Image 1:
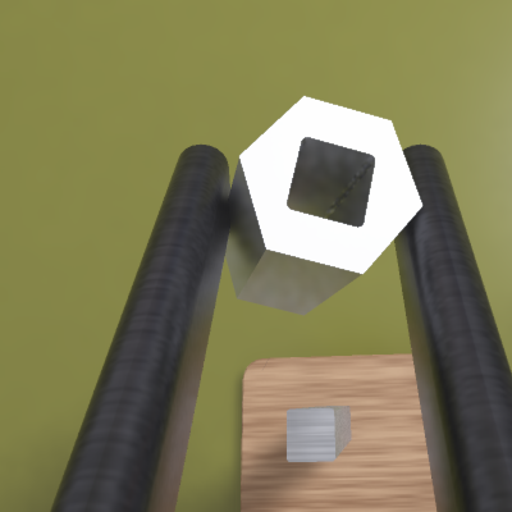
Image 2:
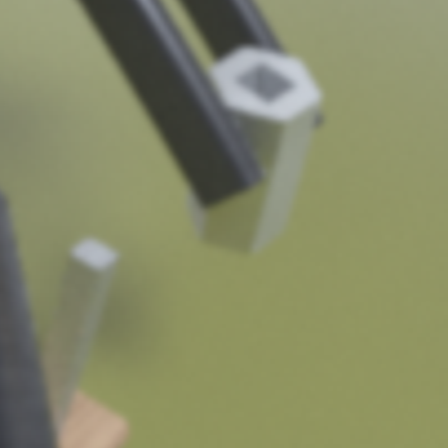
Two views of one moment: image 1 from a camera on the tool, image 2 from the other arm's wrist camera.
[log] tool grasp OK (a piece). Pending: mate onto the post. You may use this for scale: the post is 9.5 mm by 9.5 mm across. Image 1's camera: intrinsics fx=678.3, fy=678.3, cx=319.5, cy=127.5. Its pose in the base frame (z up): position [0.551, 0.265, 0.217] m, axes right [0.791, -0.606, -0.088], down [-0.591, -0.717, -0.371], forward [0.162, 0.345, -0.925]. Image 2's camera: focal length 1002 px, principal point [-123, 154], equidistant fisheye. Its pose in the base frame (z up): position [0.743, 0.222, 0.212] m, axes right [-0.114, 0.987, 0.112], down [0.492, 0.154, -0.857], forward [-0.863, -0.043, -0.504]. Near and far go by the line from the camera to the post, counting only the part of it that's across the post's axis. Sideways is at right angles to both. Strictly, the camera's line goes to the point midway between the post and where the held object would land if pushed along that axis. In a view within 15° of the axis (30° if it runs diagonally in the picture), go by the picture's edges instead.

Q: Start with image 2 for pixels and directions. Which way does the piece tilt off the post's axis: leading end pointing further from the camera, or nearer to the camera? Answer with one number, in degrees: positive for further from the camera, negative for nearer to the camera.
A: 16
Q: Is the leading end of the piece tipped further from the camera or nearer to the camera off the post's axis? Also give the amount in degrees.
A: further, 16°
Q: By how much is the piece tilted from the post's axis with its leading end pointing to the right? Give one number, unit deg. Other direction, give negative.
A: 5
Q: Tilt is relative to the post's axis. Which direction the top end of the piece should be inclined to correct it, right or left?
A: It should be inclined to the right.
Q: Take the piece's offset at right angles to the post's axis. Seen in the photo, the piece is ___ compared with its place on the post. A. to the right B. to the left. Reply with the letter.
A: A
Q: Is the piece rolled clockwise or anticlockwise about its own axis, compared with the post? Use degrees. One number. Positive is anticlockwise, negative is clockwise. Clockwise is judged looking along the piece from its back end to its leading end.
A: -14
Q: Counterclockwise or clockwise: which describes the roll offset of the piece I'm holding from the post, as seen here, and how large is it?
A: Clockwise, 14°.
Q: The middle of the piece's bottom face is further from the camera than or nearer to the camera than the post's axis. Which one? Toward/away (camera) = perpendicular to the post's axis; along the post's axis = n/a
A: nearer
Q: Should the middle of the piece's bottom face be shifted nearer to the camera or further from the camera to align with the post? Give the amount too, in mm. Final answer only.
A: further, 9 mm
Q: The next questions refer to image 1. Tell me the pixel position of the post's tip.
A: [310, 434]
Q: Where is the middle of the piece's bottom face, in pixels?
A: [284, 249]
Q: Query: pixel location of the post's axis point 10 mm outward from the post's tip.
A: [305, 437]
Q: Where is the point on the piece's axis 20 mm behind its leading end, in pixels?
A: [304, 221]
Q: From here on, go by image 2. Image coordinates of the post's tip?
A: [94, 253]
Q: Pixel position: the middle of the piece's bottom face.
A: [234, 218]
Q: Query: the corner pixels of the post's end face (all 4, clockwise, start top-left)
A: [69, 252], [88, 238], [119, 255], [100, 269]
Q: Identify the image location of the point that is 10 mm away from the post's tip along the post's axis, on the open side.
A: [103, 221]
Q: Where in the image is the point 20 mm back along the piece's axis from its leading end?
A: [249, 154]
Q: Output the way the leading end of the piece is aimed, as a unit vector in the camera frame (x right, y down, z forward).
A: [0.08, 0.73, 0.68]
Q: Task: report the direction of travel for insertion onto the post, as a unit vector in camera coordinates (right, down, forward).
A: [-0.11, 0.86, 0.50]
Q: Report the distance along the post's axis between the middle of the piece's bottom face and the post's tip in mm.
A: 27 mm
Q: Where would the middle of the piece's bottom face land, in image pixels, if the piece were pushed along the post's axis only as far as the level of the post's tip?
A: [201, 309]
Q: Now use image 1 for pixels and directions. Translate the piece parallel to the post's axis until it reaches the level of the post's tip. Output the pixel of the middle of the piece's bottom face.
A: [301, 275]
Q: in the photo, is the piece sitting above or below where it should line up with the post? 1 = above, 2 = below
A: 1
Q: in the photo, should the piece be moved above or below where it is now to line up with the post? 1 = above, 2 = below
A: 2
